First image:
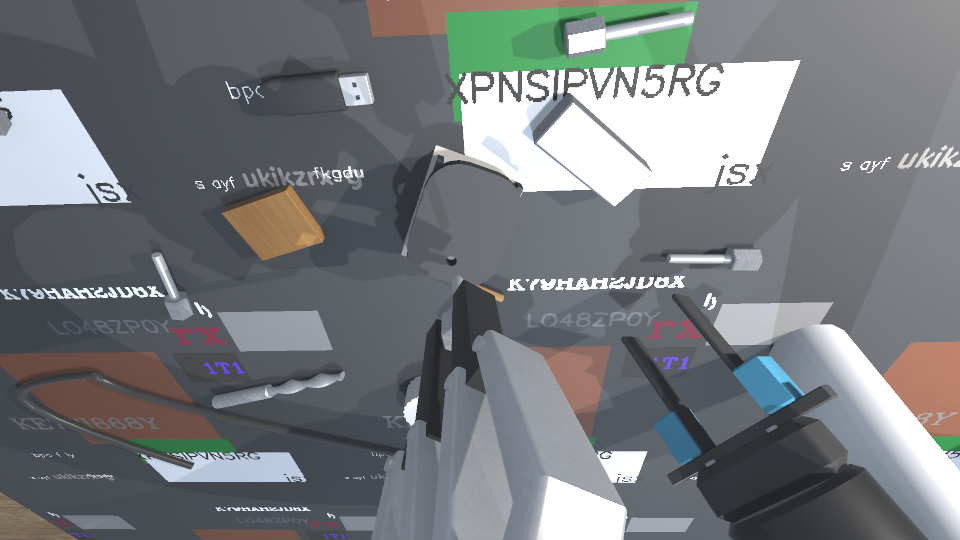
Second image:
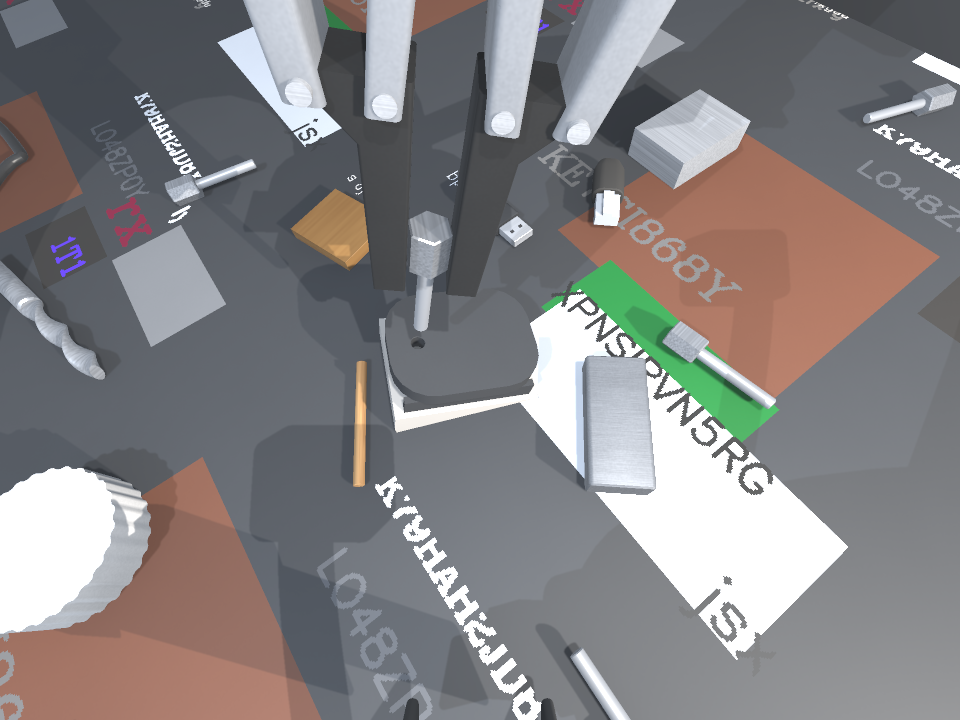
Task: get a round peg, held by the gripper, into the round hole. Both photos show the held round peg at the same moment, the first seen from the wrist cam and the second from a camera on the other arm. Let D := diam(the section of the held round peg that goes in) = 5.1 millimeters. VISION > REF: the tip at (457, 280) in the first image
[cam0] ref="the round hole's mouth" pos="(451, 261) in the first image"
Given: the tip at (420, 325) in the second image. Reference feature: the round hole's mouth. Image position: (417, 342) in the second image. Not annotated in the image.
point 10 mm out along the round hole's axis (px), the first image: (451, 270)
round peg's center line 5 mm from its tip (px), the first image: (457, 285)
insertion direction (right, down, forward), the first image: [-0.06, -0.46, 0.89]
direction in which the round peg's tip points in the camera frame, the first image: [-0.05, -0.45, 0.89]
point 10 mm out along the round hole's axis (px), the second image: (419, 329)
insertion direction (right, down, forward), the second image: [-0.17, 0.48, 0.86]
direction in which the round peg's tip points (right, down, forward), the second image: [-0.16, 0.50, 0.85]
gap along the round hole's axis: 17 mm
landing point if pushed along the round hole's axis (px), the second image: (418, 350)
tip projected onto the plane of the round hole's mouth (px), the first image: (457, 263)
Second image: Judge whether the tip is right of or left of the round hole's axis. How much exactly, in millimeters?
0 mm
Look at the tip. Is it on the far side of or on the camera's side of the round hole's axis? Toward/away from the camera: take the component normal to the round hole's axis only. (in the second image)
camera's side
